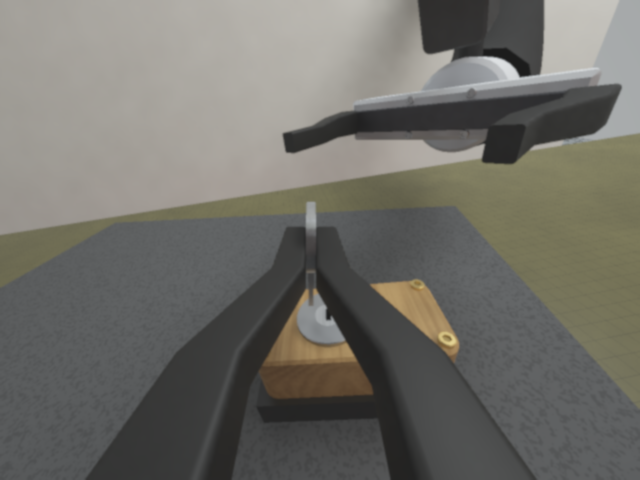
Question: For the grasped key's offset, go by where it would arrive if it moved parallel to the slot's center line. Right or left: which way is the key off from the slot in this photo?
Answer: It's off to the left.

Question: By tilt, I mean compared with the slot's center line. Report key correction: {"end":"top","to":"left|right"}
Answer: {"end":"top","to":"left"}
